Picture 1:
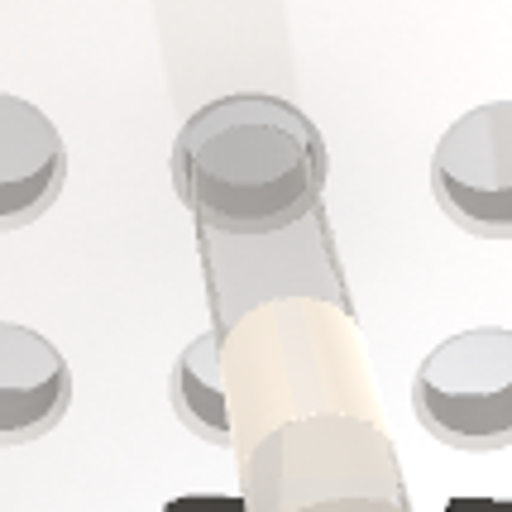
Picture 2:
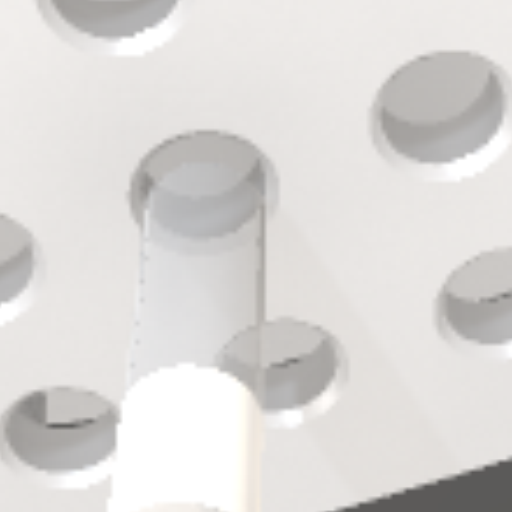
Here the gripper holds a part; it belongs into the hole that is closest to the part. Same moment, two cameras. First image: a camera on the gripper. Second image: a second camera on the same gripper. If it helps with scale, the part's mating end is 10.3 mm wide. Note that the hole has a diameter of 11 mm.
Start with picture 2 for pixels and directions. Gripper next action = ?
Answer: Tilt the part's back end 6° right, pivoting on its leading end. Then slide it straight in.
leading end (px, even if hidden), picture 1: (249, 174)
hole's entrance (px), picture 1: (249, 165)
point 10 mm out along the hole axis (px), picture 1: (251, 218)
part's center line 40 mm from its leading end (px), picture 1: (316, 460)
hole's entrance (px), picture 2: (204, 194)
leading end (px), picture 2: (206, 207)
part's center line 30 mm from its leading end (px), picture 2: (190, 438)
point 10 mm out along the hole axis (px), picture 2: (211, 263)
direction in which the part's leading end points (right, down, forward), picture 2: [0.11, -0.55, 0.83]
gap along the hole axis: 1.9 mm
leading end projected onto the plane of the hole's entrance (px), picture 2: (204, 195)
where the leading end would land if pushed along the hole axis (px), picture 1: (249, 164)
